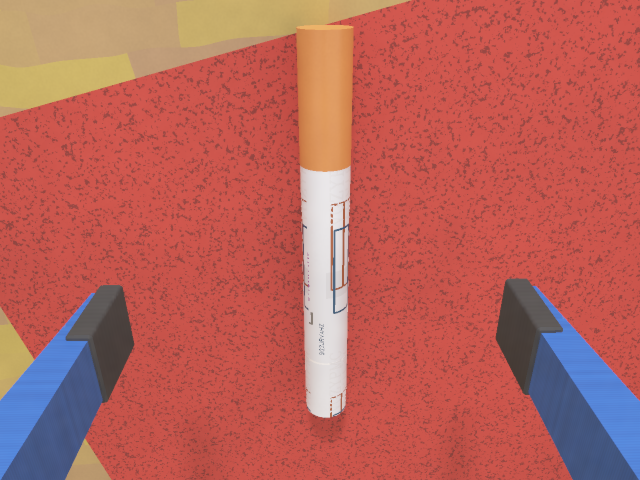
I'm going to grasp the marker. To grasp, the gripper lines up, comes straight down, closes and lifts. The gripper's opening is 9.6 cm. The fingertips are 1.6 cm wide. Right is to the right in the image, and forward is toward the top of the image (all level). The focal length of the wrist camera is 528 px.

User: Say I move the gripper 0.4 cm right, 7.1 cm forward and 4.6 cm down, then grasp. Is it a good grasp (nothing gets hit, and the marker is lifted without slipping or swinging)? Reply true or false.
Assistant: true

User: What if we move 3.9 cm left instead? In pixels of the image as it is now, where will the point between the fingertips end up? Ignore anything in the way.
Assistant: (164, 314)

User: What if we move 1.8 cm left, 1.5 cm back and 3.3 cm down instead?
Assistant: (259, 292)

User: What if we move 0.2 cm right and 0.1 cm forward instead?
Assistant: (323, 310)

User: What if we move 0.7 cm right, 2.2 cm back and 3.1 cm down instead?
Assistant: (336, 315)
